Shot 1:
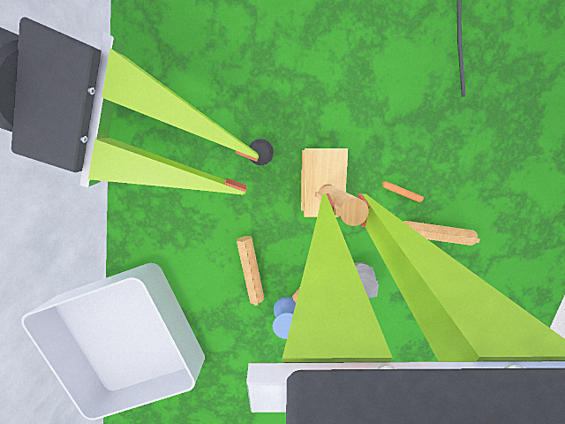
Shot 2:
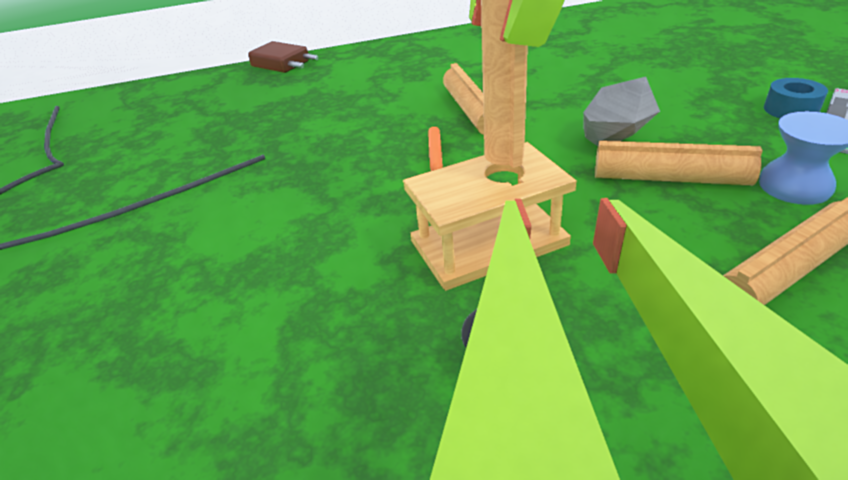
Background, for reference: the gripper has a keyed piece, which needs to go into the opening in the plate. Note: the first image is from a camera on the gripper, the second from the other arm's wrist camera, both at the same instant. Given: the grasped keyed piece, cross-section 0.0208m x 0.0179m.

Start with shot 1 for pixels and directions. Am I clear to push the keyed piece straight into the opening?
Yes. It's lined up and straight, so slide it straight in.
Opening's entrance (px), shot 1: [327, 193]
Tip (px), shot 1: [329, 195]
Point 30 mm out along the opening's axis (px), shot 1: [334, 198]
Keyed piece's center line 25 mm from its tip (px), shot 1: [335, 198]
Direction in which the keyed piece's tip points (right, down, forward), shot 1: [-0.01, -0.21, 0.98]
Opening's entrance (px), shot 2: [504, 171]
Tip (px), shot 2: [504, 154]
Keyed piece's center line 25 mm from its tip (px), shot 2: [504, 103]
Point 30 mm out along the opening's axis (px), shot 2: [504, 112]
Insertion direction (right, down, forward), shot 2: [0.09, 0.77, 0.63]
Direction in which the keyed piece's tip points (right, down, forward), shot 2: [0.09, 0.77, 0.63]
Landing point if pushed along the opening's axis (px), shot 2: [504, 171]
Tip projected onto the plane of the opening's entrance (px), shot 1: [327, 193]
